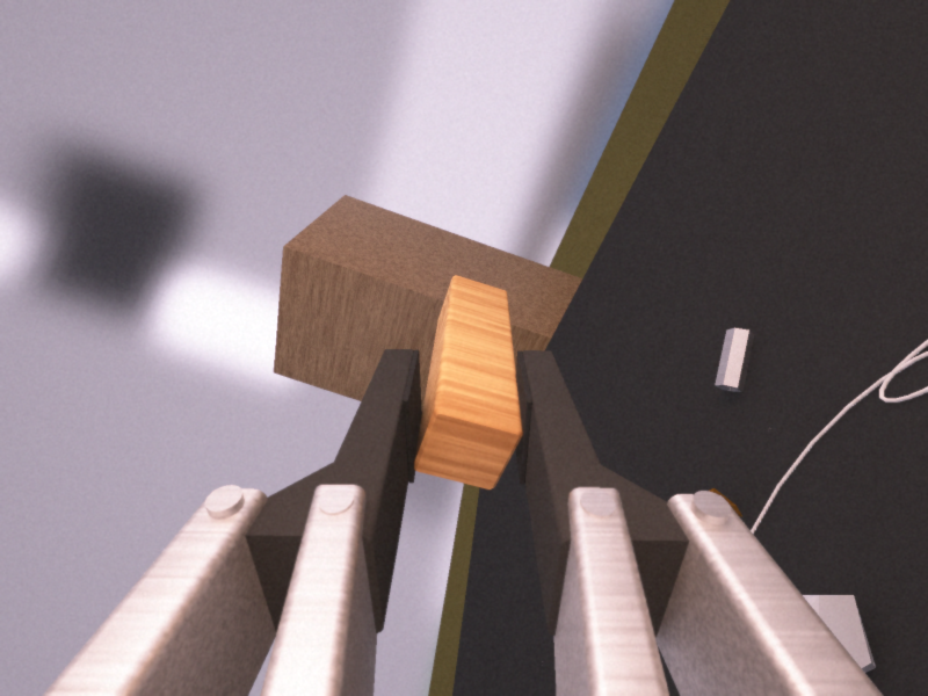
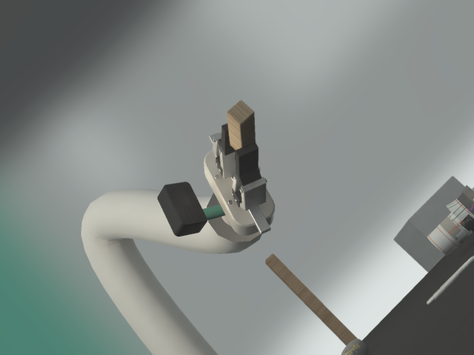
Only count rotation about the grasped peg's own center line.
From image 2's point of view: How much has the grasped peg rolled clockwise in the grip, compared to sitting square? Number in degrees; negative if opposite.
-18
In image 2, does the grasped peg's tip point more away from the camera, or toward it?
Toward
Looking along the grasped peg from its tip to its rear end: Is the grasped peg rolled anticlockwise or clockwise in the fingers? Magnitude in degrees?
18° anticlockwise
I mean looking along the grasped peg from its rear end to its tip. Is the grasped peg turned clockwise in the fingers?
Yes
